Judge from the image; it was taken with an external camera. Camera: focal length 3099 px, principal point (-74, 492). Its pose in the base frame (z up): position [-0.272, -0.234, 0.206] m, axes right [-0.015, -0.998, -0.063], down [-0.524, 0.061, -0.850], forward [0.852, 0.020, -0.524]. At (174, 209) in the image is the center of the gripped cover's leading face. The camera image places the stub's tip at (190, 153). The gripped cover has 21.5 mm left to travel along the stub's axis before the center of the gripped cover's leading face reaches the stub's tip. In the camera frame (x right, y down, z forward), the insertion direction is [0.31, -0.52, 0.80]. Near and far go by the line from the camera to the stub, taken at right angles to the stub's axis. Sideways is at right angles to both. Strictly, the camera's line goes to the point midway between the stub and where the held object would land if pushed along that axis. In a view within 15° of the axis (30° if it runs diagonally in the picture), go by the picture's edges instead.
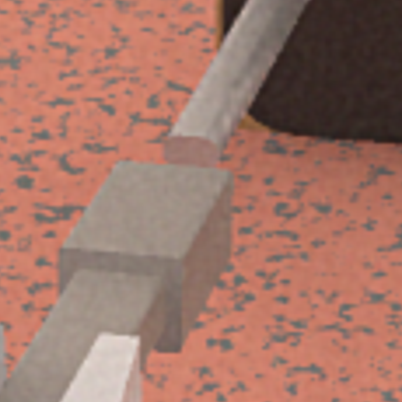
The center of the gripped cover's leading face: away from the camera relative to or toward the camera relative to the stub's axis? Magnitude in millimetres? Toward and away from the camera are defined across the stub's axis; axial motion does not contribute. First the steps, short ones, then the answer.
Leading end at (174, 209), stub at (190, 153)
Gap along the axis ≈ 21.5 mm
Pushed straight on, it lands at (229, 111)
Its miss has a component of 56.4 px toward the camera
Scale that way ≈ 9.11 px/mm
Offset = 56.4 / 9.11 = 6.2 mm
So: toward, 6.2 mm

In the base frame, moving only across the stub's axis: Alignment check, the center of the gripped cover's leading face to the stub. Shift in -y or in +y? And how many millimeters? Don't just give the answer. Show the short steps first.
Move right ≈ -1.3 mm, along [-0.29, -0.84, -0.46]
Move away from the camera ≈ 6.2 mm, along [0.15, 0.44, -0.89]
y: -1.3 × -0.84 + 6.2 × 0.44 = 3.8 mm
So: +y, 3.8 mm

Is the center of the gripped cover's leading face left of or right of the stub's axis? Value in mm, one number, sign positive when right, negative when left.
1.3

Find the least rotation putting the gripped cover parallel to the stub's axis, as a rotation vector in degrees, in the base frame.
[-2, -4, -2]

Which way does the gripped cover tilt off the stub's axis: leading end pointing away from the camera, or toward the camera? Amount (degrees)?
away, 5°

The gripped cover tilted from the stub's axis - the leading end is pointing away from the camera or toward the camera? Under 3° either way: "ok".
away

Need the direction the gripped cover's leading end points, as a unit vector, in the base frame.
[0.95, -0.30, -0.08]

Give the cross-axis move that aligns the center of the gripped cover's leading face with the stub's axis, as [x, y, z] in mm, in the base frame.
[1.3, 3.8, -4.9]
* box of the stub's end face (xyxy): [162, 135, 219, 172]
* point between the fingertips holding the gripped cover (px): (57, 383)
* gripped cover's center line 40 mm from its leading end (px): (64, 393)
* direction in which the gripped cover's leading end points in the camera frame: [0.29, -0.45, 0.85]
